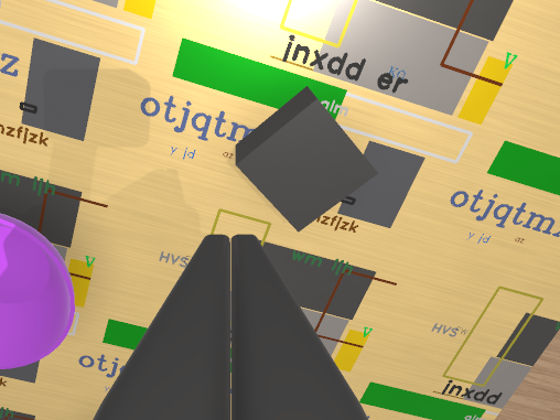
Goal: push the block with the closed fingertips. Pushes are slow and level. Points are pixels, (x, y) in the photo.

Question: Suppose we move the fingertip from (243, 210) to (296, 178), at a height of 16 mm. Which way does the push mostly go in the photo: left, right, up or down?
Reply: right

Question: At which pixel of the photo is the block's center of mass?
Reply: (302, 158)

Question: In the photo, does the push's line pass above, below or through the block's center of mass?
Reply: Below it

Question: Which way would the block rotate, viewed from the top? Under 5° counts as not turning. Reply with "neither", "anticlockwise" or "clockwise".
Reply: anticlockwise
